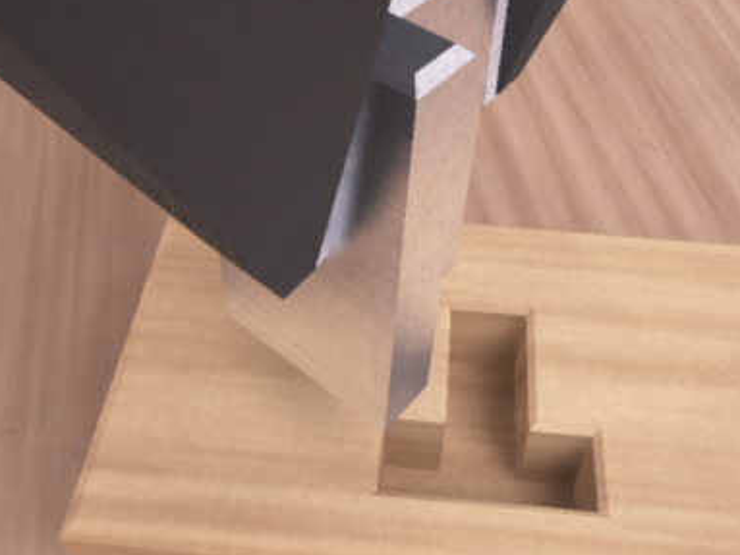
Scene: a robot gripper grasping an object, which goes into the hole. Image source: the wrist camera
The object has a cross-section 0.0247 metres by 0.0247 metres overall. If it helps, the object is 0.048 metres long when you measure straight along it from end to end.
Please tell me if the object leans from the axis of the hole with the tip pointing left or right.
Left
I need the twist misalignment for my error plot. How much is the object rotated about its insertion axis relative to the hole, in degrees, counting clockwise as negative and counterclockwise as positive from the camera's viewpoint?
-34°
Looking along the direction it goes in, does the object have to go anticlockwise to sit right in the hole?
Yes
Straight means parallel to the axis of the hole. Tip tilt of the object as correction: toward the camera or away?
As correction, the tip should be tilted 5° away from the camera.
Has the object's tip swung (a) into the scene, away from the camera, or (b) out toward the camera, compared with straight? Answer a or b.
b
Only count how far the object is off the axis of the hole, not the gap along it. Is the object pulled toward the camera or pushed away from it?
pushed
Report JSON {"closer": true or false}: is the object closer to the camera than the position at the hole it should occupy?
{"closer": false}
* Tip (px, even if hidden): (368, 310)
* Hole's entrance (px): (488, 395)
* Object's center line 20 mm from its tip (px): (375, 195)
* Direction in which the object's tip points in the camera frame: [-0.05, 0.76, 0.64]
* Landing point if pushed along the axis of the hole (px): (368, 354)
